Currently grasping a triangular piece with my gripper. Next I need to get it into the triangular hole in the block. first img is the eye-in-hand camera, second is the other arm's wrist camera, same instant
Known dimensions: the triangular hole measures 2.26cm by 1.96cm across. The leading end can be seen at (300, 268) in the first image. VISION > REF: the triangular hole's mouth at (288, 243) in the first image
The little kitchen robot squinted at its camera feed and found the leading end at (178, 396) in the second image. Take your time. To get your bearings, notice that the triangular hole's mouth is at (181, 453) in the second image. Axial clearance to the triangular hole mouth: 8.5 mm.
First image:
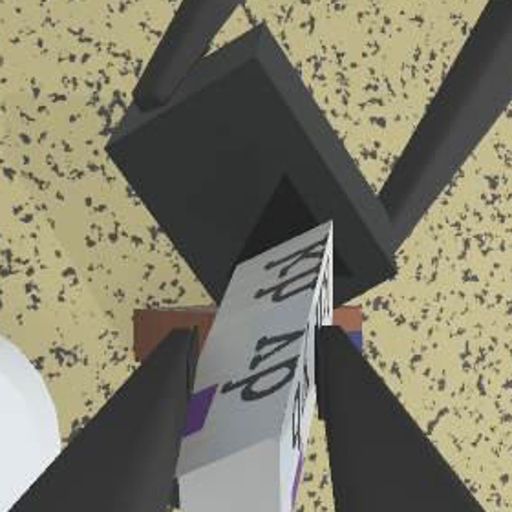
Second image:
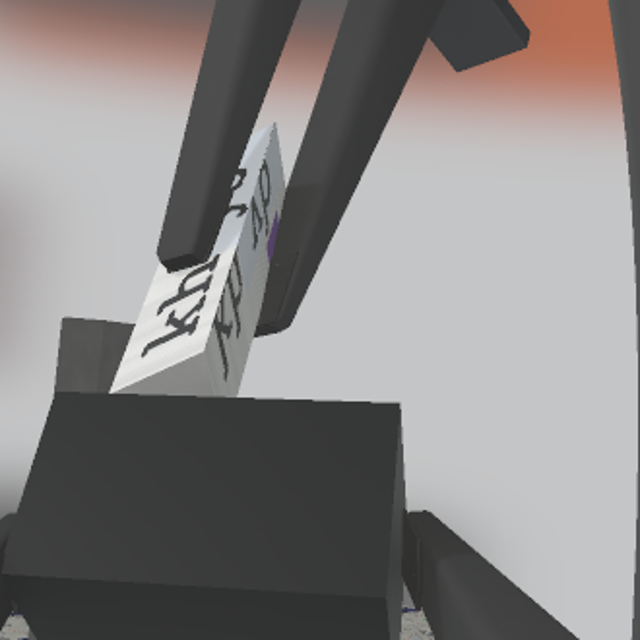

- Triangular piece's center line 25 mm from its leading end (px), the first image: (277, 348)
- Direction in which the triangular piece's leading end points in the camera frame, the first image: [0.11, -0.37, 0.92]
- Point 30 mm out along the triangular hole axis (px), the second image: (217, 293)
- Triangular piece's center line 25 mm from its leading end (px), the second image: (215, 283)
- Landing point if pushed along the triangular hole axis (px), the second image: (167, 446)
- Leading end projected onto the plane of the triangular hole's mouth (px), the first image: (301, 247)

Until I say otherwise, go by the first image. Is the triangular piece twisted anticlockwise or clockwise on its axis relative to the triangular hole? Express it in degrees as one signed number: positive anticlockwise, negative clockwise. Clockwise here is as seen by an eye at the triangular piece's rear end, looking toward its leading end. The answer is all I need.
-31.8

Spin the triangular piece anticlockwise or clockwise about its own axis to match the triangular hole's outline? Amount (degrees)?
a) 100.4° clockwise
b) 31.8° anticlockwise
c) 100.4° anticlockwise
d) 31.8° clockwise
b

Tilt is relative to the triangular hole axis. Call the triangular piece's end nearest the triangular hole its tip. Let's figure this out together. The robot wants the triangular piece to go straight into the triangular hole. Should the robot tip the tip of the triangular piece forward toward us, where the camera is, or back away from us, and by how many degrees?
Back away from us, 2.4 degrees.

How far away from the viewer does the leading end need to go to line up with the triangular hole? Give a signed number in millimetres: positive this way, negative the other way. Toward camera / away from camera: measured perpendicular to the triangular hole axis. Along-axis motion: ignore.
-1

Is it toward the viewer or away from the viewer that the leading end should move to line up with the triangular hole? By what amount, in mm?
1 mm toward

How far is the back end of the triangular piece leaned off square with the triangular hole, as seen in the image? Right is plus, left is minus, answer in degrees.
-6.4°

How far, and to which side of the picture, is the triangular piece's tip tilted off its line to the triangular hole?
6.4° to the right
